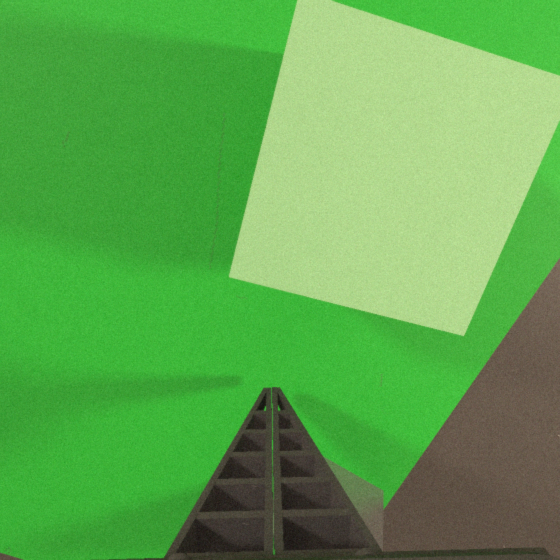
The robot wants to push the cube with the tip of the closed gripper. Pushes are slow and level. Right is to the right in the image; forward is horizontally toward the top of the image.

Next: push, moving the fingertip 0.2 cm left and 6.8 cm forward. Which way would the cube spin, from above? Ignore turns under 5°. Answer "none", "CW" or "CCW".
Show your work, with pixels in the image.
The push goes from [271, 392] to [264, 206].
In the image, it goes mostly up.
The center of mass is at [363, 175]. Projected to the push's height, it's at [350, 171].
The push's line passes left of the center of mass.
Pushing up, left of the center of mass, turns it clockwise.
Answer: CW

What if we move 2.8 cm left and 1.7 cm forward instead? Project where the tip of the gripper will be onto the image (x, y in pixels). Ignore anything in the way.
[192, 352]

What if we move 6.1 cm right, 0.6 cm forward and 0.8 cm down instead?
[428, 365]

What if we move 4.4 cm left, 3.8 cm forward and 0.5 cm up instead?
[138, 301]
